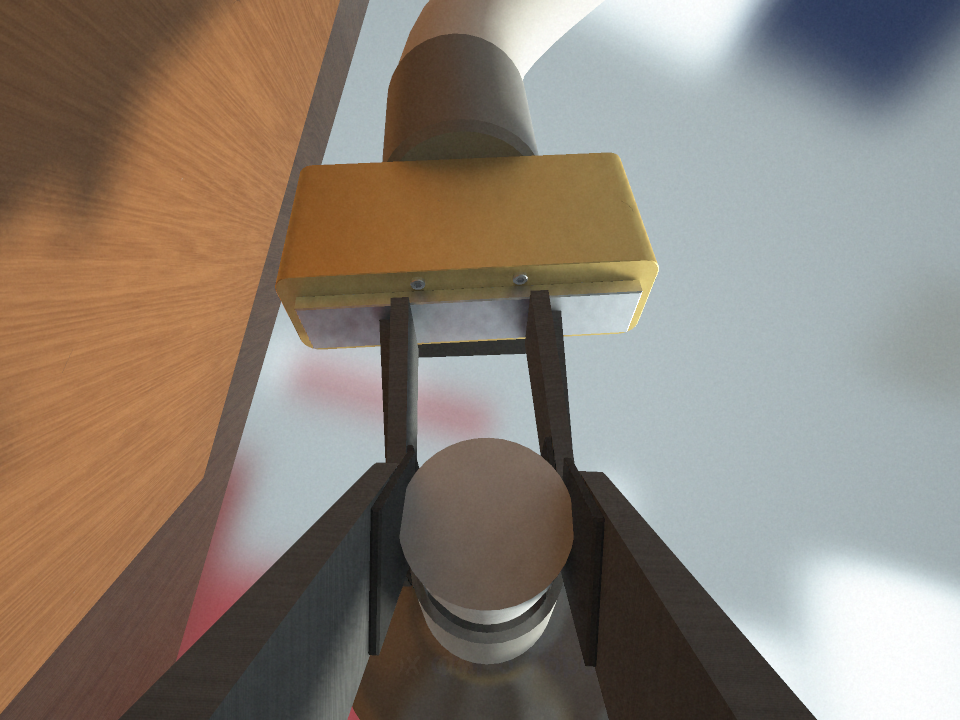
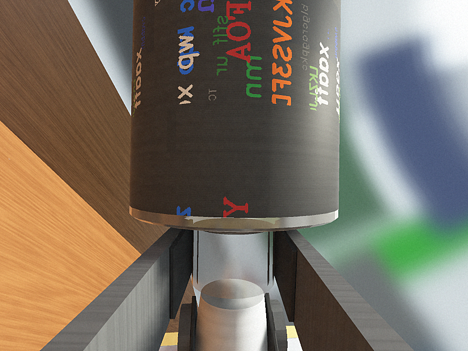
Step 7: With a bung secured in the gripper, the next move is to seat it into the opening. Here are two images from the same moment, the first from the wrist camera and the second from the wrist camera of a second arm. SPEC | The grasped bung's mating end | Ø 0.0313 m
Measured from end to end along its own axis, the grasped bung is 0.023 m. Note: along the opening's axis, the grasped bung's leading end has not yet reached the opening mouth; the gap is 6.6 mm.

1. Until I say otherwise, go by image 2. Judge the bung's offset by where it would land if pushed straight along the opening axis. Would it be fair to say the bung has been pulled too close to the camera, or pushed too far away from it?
pushed
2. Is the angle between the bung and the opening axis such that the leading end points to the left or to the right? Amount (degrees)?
right, 1°
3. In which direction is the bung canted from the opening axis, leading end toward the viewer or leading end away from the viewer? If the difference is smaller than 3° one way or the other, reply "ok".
ok
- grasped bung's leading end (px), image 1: (487, 554)
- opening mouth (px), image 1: (487, 557)
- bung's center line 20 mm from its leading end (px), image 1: (486, 521)
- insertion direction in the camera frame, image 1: [0.01, 0.64, 0.77]
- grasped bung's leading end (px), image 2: (232, 292)
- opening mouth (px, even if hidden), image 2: (232, 278)
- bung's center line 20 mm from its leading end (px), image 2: (231, 336)
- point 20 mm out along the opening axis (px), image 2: (232, 324)
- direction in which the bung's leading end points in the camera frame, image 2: [0.03, -1.00, -0.01]
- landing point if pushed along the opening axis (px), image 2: (232, 277)
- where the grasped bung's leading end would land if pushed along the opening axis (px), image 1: (487, 564)
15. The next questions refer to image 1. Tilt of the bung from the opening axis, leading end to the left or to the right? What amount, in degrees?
right, 1°
